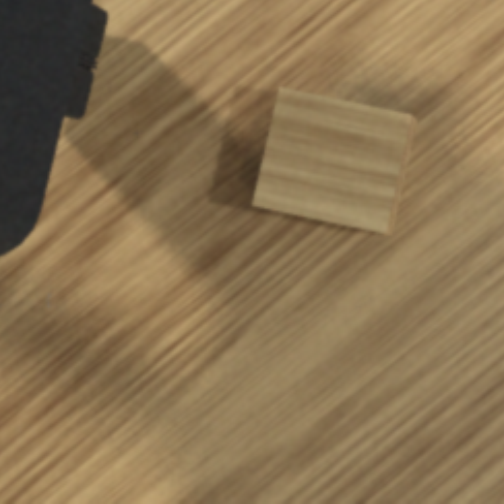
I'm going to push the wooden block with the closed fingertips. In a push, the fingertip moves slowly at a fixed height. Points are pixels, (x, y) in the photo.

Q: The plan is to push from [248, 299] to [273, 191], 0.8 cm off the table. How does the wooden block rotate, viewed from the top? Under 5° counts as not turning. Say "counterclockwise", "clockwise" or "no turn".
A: clockwise
